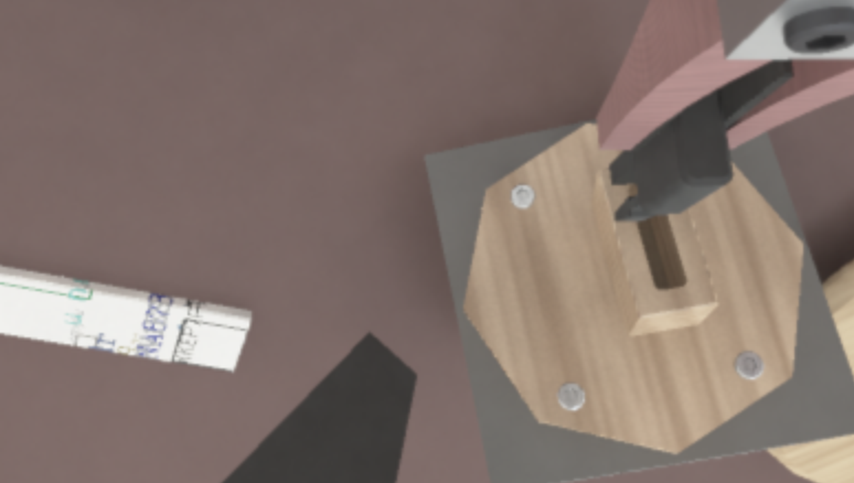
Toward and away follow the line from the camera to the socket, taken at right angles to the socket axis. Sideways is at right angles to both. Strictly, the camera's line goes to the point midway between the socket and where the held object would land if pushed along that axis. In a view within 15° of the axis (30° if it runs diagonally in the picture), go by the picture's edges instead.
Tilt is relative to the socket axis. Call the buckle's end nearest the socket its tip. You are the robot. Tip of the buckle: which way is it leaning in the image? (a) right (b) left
b
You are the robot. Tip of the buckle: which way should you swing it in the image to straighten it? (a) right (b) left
a
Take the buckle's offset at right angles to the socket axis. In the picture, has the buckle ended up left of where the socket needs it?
Yes
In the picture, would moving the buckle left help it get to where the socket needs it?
No
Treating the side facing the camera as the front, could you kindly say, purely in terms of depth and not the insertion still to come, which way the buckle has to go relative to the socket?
Toward the front
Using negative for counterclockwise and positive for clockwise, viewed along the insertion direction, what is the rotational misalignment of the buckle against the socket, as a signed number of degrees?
+7°
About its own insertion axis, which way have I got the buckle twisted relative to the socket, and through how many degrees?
Clockwise, through 7 degrees.
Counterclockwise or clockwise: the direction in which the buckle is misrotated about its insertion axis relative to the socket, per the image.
clockwise
